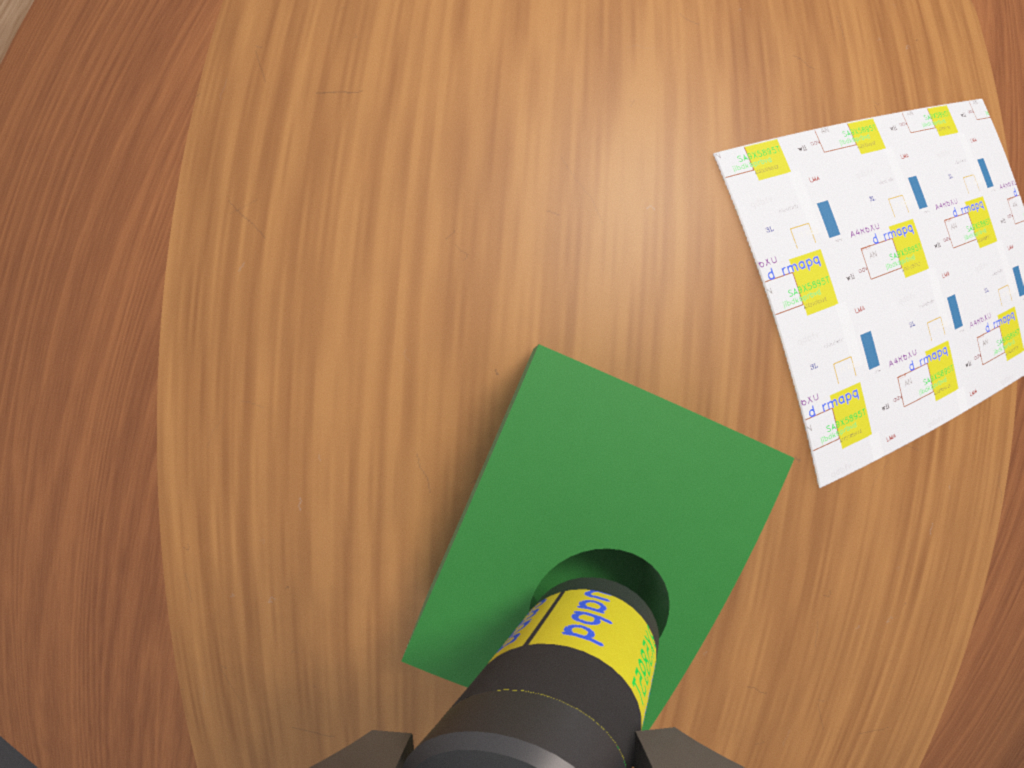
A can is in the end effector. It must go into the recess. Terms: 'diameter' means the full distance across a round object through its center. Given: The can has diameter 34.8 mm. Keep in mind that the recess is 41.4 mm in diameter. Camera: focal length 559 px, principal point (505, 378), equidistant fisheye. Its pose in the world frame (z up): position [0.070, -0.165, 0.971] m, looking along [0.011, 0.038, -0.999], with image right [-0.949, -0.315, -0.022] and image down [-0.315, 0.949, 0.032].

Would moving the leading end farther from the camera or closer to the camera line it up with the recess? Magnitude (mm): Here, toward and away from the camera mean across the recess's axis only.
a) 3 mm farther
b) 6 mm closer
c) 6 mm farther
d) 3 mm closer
a

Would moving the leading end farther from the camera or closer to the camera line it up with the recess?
Farther

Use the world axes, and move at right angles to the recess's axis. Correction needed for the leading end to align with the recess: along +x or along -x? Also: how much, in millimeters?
-x, 4 mm

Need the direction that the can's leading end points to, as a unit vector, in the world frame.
[-0.31, -0.06, -0.95]

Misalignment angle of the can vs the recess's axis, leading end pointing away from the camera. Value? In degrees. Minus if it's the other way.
7

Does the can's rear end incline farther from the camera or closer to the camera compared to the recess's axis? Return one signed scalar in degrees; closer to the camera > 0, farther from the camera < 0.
7

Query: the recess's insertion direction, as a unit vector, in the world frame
[0.00, 0.00, -1.00]

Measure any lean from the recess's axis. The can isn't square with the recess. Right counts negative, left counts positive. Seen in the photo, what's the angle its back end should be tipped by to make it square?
-17°

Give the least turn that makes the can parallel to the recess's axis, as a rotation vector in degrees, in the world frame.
[4, -18, 0]
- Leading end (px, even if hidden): (593, 635)
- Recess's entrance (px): (600, 614)
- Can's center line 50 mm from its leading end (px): (540, 743)
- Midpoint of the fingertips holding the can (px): (523, 750)
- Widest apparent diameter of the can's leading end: 115 px
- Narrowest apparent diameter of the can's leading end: 101 px
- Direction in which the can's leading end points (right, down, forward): [0.33, 0.00, 0.94]

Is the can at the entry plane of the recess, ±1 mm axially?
No
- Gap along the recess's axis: 16 mm
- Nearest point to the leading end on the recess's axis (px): (608, 639)
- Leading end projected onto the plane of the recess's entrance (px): (586, 610)
